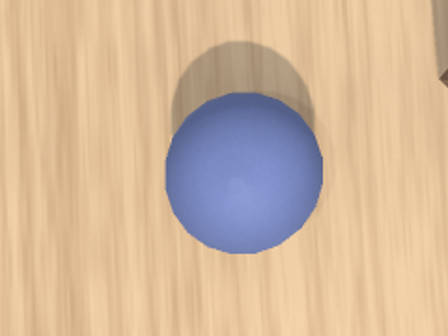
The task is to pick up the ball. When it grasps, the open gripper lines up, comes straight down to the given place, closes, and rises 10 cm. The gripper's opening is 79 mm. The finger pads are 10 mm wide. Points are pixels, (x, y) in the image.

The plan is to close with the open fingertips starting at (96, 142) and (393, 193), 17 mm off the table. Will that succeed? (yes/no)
yes
